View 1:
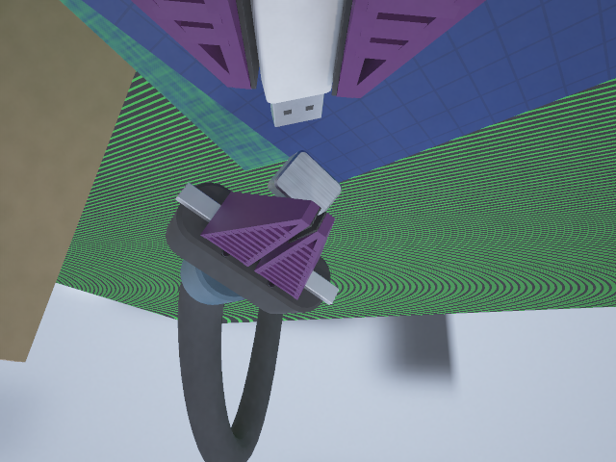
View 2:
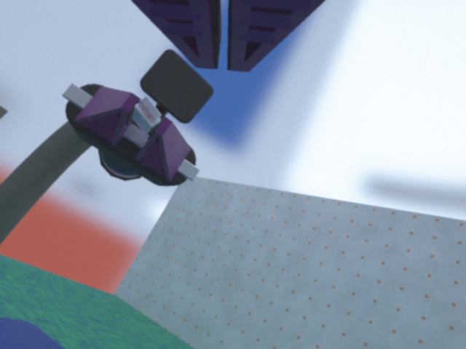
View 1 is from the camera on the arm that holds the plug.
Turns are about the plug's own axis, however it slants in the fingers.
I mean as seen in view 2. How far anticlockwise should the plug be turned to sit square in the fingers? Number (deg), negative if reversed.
18
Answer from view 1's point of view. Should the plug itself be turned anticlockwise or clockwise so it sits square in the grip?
clockwise
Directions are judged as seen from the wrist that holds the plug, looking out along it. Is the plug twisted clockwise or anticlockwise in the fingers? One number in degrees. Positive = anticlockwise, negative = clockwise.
18
